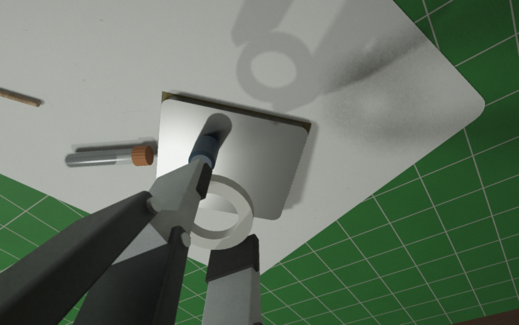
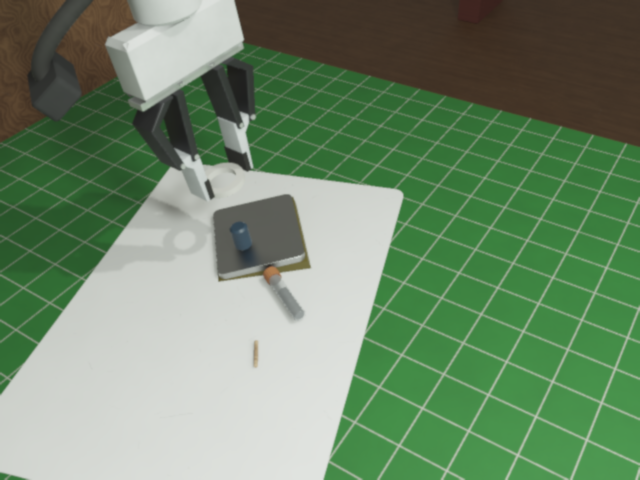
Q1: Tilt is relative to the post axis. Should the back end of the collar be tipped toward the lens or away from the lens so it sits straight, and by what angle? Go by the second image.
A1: Away from the lens, 4.6°
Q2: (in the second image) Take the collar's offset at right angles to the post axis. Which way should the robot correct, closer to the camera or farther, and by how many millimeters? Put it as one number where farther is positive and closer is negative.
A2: -13.4 mm
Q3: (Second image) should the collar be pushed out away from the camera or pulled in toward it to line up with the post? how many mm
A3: pulled in toward the camera, 13.4 mm
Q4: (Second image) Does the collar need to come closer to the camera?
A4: Yes.
